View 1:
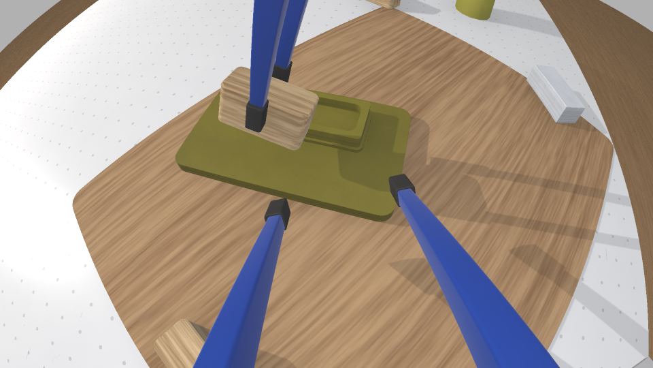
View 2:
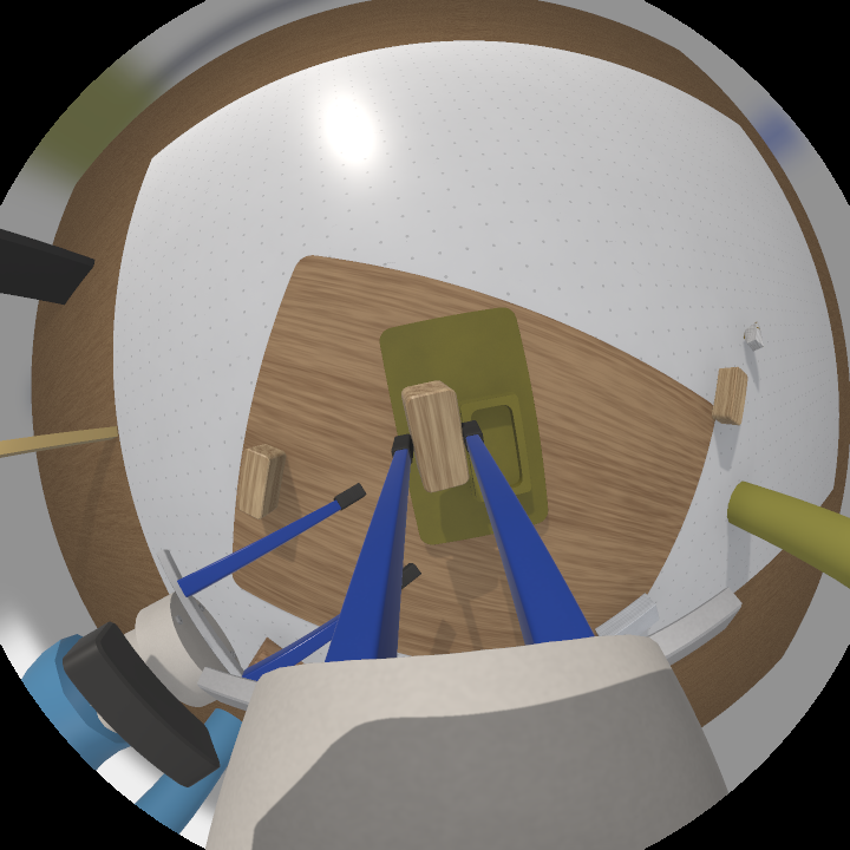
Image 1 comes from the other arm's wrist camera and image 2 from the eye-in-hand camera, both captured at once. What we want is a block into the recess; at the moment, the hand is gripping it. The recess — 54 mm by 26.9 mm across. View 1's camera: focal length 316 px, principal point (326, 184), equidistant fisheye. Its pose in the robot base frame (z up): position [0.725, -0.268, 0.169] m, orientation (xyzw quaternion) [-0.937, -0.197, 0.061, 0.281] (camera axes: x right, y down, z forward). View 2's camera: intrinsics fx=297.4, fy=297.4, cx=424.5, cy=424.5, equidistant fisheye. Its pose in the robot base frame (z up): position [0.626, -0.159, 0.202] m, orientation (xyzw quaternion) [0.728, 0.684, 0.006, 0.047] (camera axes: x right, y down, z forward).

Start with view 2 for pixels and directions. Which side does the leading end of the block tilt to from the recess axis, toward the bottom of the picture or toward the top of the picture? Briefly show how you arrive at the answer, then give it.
Leading end at (430, 427)
20 mm back along its center line: (437, 440)
If it were straight, that would be at (428, 431)
The difference has a component of 8.9 px toward the bottom of the picture
At about 2.02 px/mm, that's 8.9 / 2.02 = 4.4 mm
Its back end leans asin(4.4 / 20) = 13° that way, so its leading end points toward the top of the picture
Answer: up
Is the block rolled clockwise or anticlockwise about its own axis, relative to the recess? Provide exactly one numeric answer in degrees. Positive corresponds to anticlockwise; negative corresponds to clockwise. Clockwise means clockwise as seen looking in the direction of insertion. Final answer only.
1
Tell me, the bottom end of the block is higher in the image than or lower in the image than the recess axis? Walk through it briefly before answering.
Leading end at (430, 427), recess at (497, 449)
Gap along the axis ≈ 18.2 mm
Pushed straight in, it lands at (431, 425)
Its miss has a component of 24.2 px toward the top of the picture
Scale that way ≈ 1.6 px/mm
Offset = 24.2 / 1.6 = 15.1 mm
Answer: higher
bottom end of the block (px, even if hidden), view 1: (263, 124)
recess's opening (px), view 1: (320, 110)
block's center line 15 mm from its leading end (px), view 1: (267, 104)
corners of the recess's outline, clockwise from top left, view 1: (290, 92), (362, 105), (354, 132), (276, 116)
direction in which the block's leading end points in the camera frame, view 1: [-0.29, 0.60, 0.75]
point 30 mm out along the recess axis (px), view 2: (508, 458)
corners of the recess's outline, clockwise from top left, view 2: (469, 411), (511, 403), (523, 485), (483, 494)
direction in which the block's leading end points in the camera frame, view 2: [-0.16, -0.29, 0.94]
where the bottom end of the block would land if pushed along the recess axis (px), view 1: (267, 144)
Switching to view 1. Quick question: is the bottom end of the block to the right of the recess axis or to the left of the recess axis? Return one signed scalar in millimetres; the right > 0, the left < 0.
-36.6
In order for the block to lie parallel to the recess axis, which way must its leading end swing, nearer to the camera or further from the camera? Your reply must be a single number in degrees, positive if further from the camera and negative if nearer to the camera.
3
